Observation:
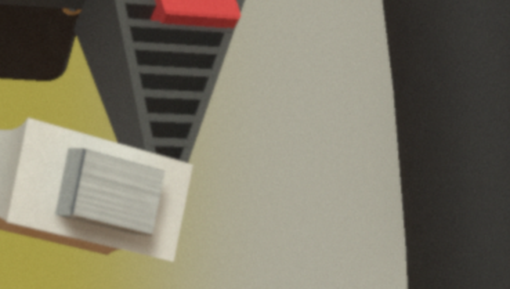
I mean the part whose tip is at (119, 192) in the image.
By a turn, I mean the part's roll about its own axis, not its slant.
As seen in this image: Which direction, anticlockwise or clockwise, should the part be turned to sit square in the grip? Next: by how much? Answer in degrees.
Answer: anticlockwise, 12 degrees
